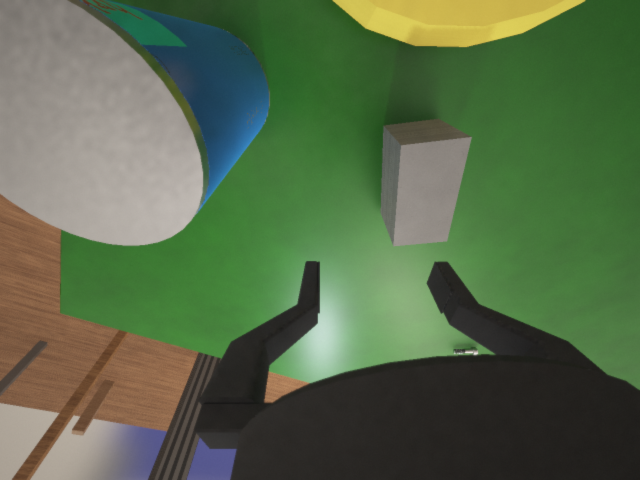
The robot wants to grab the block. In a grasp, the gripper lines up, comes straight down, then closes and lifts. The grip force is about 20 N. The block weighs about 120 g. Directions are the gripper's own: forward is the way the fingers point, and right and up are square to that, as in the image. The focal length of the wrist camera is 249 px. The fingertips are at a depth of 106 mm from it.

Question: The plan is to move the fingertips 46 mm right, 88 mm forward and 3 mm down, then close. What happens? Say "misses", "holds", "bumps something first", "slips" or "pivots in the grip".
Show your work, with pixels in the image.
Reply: Open fingertips: [383, 189] and [449, 189]
Their height above the table: 26 mm
Way in: clear.
The fingers overlap it by 21 mm from their tips.
Width at the pads: 39 mm
Once gripped, the pads press on it about 5° from head-on.
Weight: about 120 g
Center of mass: [415, 183], 3 mm horizontally from the middle of where it's gripped
The pads can hold that.
Answer: holds

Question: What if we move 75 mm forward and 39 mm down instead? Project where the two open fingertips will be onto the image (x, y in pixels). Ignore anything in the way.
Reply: [319, 240] and [381, 240]

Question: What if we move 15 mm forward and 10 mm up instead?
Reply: [319, 233] and [424, 234]

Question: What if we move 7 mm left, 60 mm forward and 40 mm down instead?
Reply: [309, 253] and [375, 253]

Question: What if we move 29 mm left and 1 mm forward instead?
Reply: [252, 271] and [362, 271]

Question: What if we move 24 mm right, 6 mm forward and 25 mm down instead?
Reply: [367, 299] and [459, 300]

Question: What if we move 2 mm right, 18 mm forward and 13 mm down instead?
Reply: [323, 266] and [414, 266]

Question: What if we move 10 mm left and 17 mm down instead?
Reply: [298, 298] and [399, 298]

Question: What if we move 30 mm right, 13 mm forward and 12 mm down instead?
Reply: [380, 271] and [474, 271]
